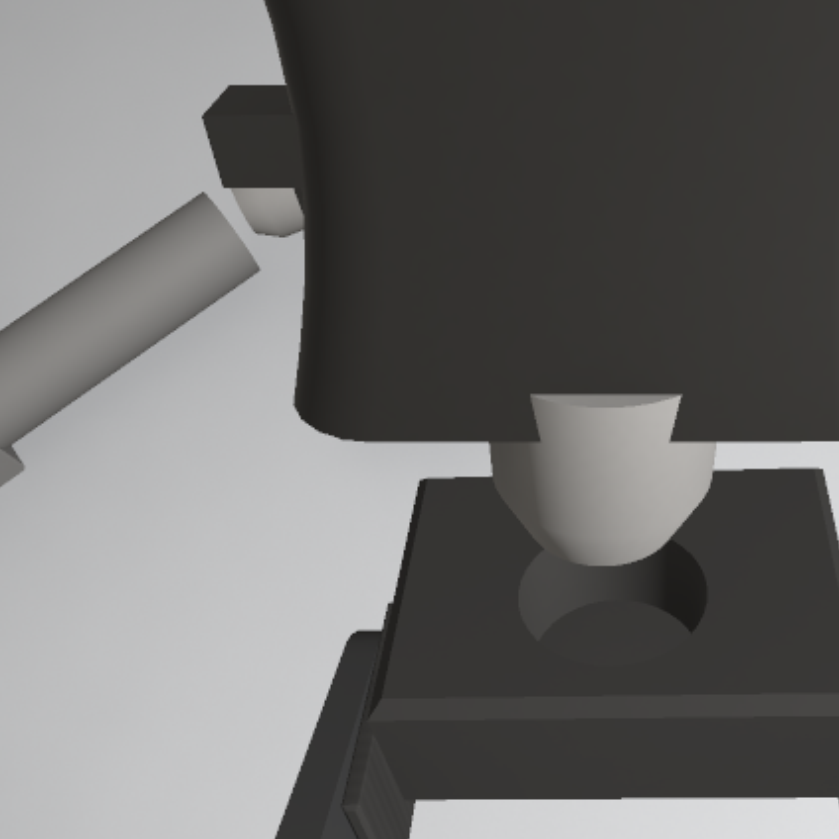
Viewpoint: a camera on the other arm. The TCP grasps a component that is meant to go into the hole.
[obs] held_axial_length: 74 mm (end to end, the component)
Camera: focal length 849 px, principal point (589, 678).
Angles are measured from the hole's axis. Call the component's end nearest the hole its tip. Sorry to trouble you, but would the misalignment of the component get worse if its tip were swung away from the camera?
No
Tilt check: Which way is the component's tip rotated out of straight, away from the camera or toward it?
The tip is rotated 4° toward the camera.
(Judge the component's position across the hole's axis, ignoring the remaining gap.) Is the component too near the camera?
Yes
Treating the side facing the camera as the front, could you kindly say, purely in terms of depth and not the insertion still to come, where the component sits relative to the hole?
In front of it
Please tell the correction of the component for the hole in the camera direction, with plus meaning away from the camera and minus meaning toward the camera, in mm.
+7 mm
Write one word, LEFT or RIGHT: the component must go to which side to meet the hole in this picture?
RIGHT
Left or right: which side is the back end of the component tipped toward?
Right
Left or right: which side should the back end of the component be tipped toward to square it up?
Left
